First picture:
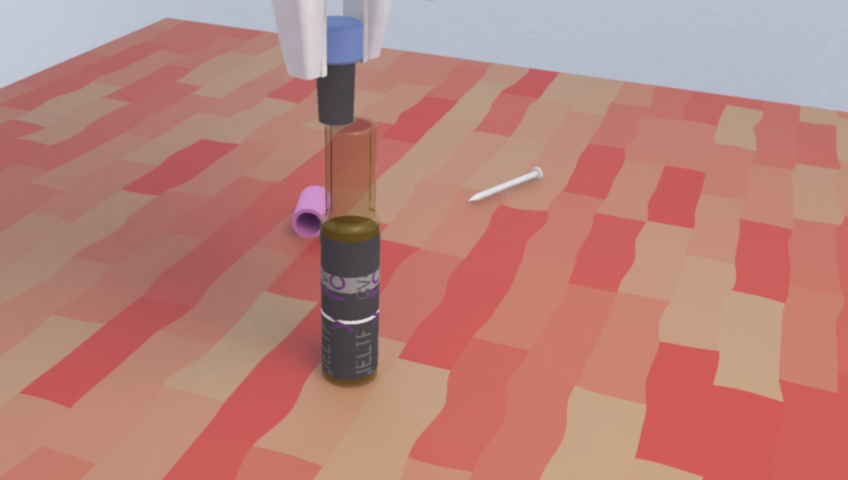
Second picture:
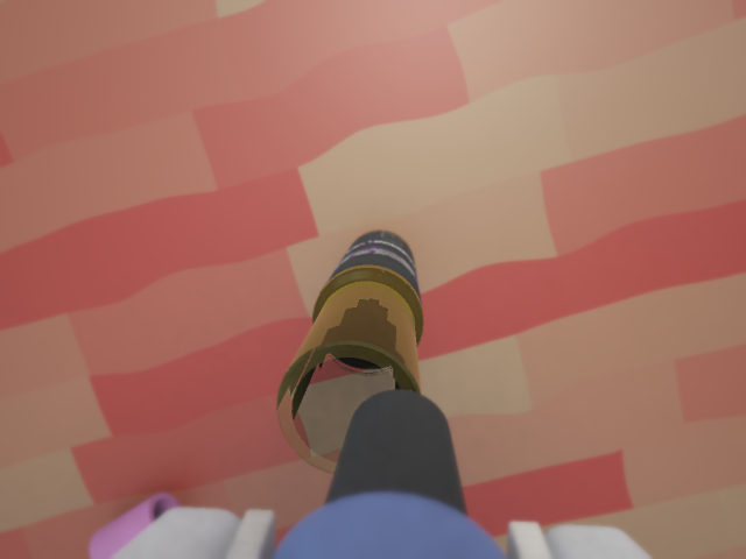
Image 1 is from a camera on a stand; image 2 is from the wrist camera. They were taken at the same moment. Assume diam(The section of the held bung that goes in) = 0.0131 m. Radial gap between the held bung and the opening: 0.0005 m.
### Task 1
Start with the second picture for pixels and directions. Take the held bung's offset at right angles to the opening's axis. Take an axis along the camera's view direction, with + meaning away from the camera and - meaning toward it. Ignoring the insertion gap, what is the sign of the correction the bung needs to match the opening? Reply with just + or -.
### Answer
-

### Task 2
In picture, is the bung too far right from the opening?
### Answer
Yes

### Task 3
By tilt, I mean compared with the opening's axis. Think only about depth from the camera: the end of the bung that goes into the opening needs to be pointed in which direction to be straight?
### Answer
Away from the camera
